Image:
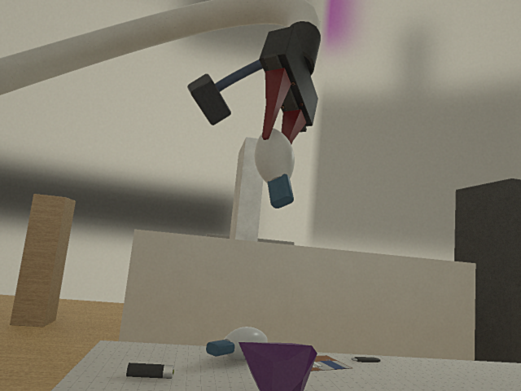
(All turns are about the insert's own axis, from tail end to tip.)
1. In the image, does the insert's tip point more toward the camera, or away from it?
toward

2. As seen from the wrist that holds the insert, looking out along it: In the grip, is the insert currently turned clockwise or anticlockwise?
clockwise
